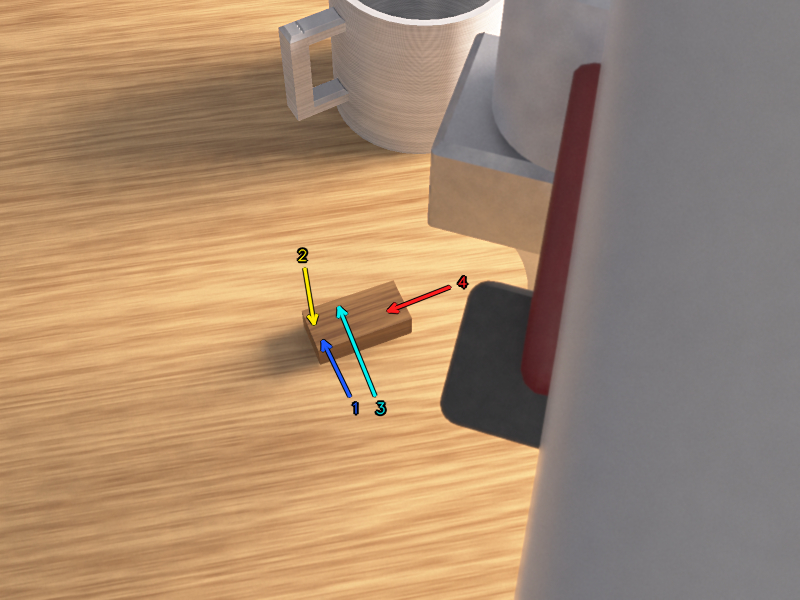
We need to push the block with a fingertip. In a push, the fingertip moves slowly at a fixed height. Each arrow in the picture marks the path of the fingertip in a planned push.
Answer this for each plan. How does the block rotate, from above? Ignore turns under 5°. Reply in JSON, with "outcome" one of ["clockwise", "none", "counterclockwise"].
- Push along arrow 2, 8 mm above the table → {"outcome": "counterclockwise"}
